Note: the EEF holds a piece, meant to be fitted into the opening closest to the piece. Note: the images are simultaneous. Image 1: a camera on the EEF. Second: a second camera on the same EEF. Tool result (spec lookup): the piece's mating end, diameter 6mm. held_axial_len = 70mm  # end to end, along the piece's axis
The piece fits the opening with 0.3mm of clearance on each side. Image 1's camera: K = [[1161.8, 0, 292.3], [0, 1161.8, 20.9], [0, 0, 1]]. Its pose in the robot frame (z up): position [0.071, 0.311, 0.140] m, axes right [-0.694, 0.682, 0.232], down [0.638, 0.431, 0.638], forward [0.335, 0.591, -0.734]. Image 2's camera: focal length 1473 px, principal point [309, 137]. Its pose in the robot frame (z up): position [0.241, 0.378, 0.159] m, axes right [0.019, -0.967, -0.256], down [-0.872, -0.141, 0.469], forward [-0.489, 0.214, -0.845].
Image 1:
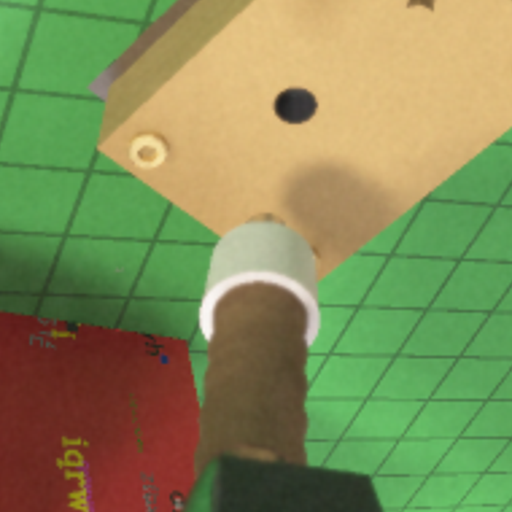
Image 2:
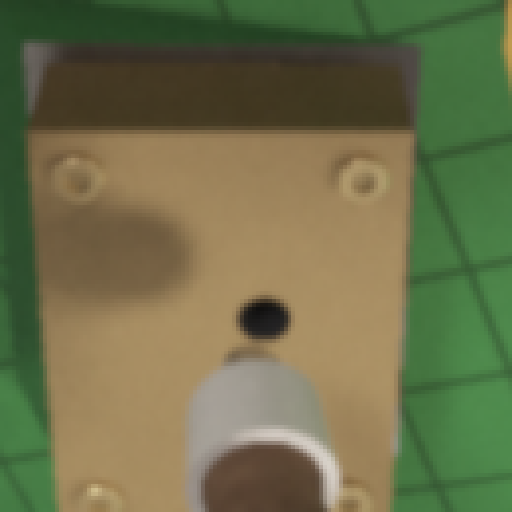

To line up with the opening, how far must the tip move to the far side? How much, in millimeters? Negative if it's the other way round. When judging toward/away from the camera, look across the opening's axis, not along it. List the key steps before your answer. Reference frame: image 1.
Image 1: tip at [265, 229], opening at [295, 105]
Image 2: tip at [249, 365], opening at [264, 319]
Let g be the gap along the axis, d the offset away from image 1's camera, and s the offset to the right in image 1
s ≈ -4.8 mm
In image 1 it looks 16.5 mm out along the axis: 0.55 g + 0.83 d + 0.02 s = 16.5
In image 2 it looks 4.8 mm out along the axis: 0.59 g - 0.57 d + 0.57 s = 4.8
Solving: g = 19.6 mm, d = 7.0 mm
Answer: -7.0
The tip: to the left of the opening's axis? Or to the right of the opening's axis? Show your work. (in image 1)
Tip at [265, 229], opening at [295, 105]
Gap along the axis ≈ 19.4 mm
Pushed straight in, it lands at [264, 146]
Its miss has a component of 32.3 px left
Scale that way ≈ 6.71 px/mm
Offset = 32.3 / 6.71 = 4.8 mm
Answer: Left
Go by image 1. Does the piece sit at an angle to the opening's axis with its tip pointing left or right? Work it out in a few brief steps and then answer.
Tip at [265, 229]
30 mm back along its center line: [255, 388]
If it were straight, that would be at [268, 400]
The difference has a component of 11.9 px left
At about 8.86 px/mm, that's 11.9 / 8.86 = 1.3 mm
Its tail end leans asin(1.3 / 30) = 2° that way, so its tip points right
Answer: Right
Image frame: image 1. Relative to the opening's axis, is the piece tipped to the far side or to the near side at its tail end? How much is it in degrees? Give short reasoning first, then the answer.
If it were straight, the piece would be seen about 39° from end-on
It's seen about 36° from end-on
Its tail end leans 39 - 36 = 3° to the near side, so its tip points to the far side
Answer: Near side, 3°
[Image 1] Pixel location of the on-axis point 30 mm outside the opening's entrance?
[302, 238]
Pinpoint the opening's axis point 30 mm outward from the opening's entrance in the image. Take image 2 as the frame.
[264, 495]
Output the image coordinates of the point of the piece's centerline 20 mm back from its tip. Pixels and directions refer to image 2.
[264, 500]
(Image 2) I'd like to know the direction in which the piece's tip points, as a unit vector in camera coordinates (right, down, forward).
[-0.11, -0.50, 0.86]
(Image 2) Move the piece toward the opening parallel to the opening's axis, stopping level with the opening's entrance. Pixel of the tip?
[250, 261]
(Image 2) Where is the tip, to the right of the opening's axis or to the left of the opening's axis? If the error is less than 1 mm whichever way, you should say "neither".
Left
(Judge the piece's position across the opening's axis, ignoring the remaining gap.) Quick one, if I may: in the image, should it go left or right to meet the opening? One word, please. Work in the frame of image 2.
right
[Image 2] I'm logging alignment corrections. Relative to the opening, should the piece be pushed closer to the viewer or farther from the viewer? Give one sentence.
It should be pushed farther from the viewer.
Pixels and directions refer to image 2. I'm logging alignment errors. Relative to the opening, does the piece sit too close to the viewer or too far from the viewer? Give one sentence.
It sits too close to the viewer.
